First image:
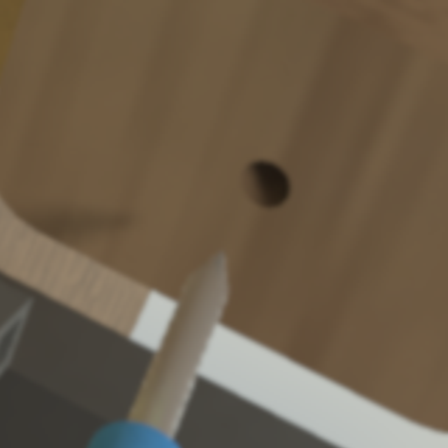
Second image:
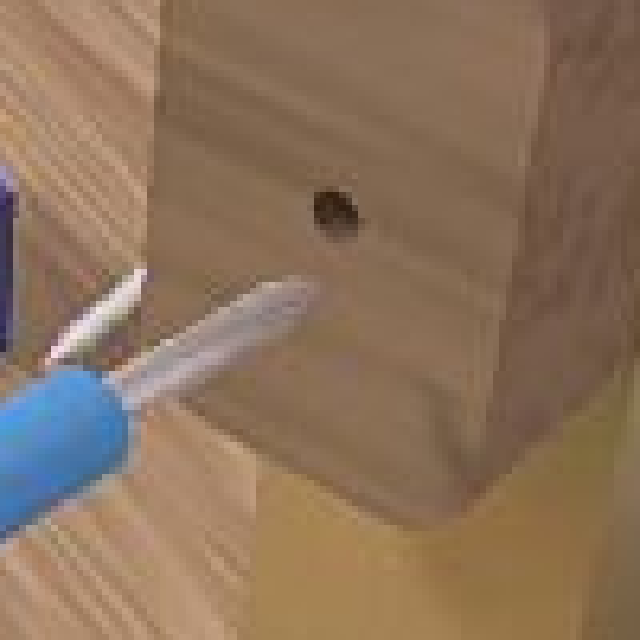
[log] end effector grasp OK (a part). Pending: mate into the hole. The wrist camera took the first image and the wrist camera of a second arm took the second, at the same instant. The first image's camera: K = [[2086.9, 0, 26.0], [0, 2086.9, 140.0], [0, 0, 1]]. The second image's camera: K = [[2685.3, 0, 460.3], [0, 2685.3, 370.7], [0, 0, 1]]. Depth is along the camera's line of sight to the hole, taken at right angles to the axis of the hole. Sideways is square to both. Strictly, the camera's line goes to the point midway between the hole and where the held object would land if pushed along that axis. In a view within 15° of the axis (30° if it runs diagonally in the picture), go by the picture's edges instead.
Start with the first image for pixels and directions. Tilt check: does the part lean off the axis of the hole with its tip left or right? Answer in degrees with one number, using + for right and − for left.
-9
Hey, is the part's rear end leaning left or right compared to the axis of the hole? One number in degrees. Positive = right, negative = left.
9
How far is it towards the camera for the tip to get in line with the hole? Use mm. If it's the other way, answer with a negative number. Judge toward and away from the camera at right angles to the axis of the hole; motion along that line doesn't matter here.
4.1
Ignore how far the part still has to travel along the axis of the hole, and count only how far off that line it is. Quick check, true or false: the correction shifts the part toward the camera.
True
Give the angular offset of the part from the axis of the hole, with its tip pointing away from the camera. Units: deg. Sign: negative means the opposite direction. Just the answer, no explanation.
-1
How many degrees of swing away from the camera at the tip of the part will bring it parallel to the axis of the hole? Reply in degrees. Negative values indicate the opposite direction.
1
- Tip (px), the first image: x=221, y=253
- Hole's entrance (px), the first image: x=265, y=184
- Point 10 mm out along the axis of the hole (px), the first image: x=230, y=228
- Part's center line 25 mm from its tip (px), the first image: x=156, y=413
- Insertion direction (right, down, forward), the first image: [0.42, -0.39, 0.82]
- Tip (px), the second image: x=319, y=280
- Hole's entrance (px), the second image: x=336, y=216
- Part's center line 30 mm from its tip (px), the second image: x=96, y=414
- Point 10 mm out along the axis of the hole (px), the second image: x=263, y=267
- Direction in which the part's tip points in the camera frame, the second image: [0.49, -0.35, 0.80]
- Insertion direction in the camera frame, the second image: [0.56, -0.45, 0.70]
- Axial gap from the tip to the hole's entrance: 8.0 mm
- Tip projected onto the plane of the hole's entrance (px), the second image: x=376, y=239
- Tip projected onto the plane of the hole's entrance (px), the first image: x=248, y=217
